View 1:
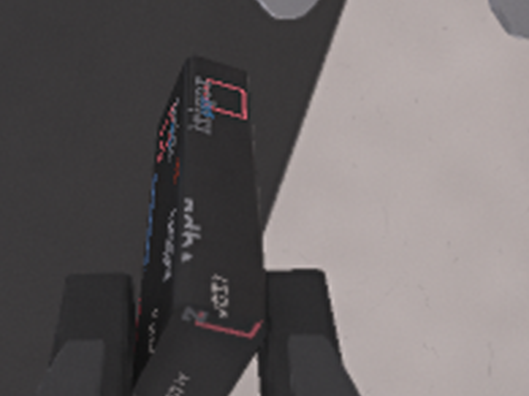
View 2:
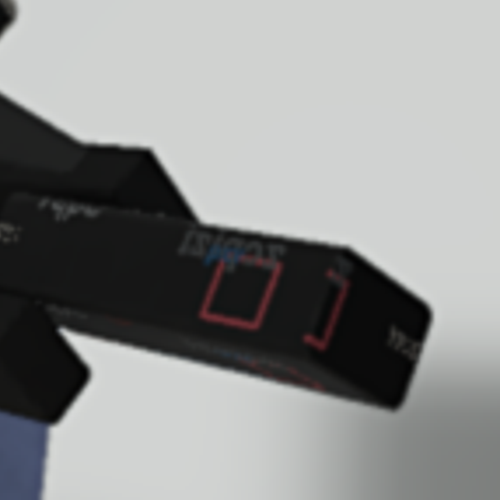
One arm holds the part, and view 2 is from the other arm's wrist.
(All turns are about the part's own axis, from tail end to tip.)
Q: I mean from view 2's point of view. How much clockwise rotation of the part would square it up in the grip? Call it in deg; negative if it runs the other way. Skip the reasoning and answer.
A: 20
